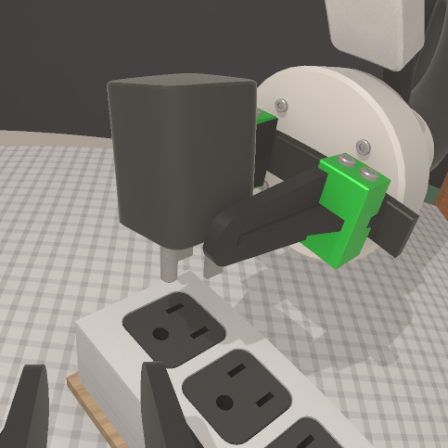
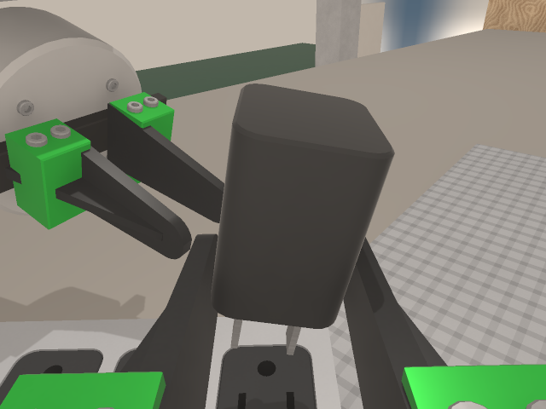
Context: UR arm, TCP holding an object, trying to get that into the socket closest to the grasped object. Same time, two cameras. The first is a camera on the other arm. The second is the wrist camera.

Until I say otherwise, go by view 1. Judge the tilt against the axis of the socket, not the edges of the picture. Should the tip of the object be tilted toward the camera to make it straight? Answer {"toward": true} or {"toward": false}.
{"toward": false}
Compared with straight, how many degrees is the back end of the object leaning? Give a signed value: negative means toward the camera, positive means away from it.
+8°
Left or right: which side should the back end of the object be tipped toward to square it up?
Right
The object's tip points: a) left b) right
b
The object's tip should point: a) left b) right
a
